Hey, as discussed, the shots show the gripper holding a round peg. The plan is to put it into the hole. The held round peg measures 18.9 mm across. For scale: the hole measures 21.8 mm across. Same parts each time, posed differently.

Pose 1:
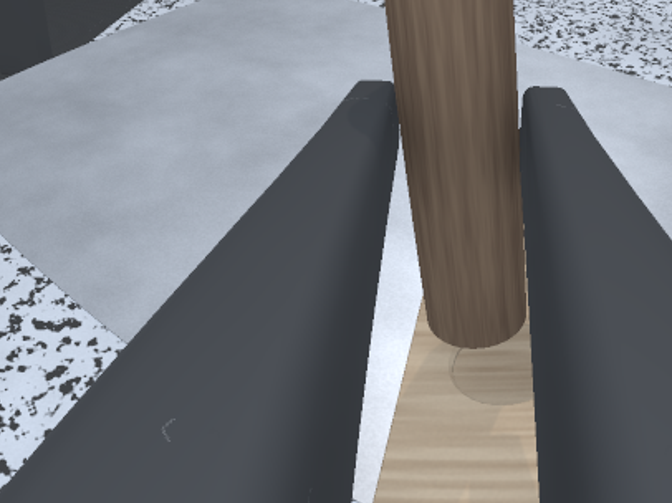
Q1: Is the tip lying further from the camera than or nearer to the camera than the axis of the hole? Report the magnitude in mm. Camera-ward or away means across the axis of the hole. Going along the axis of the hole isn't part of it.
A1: 5 mm further
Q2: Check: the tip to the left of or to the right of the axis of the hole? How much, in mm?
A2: 4 mm left
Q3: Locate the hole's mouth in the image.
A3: (508, 359)
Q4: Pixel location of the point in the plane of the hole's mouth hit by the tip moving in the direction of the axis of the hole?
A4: (483, 346)

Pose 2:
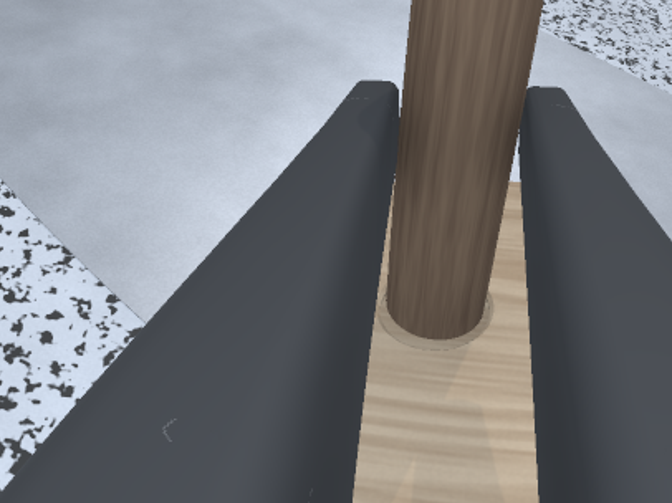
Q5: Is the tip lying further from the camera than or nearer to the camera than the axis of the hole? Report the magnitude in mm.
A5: 2 mm nearer
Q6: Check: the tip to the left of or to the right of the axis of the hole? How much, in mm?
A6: 0 mm
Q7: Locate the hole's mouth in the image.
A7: (434, 305)
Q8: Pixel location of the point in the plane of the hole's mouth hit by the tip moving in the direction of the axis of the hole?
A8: (434, 313)
